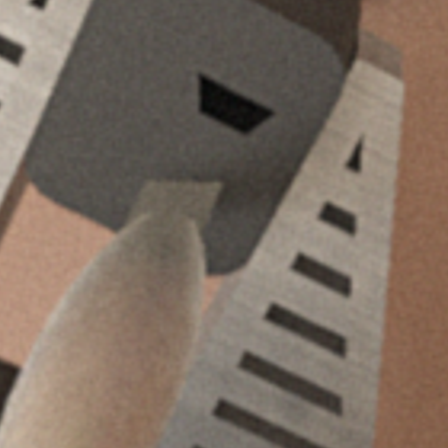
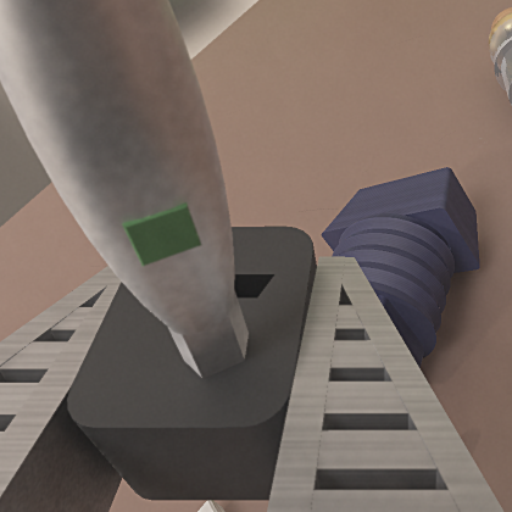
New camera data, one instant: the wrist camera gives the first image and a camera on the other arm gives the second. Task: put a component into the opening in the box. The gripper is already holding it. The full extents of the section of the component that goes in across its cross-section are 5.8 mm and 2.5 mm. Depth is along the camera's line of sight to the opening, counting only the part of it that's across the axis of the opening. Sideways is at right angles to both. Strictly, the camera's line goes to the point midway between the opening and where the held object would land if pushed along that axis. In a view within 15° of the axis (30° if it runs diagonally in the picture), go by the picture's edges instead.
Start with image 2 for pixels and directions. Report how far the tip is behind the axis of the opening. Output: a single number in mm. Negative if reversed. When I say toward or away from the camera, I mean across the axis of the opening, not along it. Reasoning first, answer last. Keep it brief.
Image 2: tip at (220, 358), opening at (240, 286)
Image 1: tip at (186, 195), opening at (229, 108)
Let g be the gap along the axis, d the offset away from image 2's camera, and s the offset to the right in image 2
s ≈ -3.8 mm
In image 2 it looks -5.4 mm out along the axis: 0.64 g + 0.76 d + 0.04 s = -5.4
In image 1 it looks 7.4 mm out along the axis: 0.4 g - 0.83 d - 0.39 s = 7.4
Solving: g = 0.2 mm, d = -7.0 mm
Final answer: -7.0

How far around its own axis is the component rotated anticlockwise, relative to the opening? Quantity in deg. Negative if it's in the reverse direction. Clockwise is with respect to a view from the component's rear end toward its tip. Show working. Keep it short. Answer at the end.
Across its tip, its midline runs from (188, 373) to (252, 345)
Matched to the opening, that would run from (189, 359) to (252, 358)
So it's rolled about 28° anticlockwise
Final answer: 28

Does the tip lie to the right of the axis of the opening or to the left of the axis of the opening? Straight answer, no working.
left
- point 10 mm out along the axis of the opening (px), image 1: (206, 162)
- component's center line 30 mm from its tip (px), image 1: (87, 414)
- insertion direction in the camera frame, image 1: [0.08, -0.47, 0.88]
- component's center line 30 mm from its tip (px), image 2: (96, 54)
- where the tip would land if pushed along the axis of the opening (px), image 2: (221, 359)
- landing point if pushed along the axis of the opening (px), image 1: (186, 194)

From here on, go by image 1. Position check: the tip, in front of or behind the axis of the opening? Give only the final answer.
behind
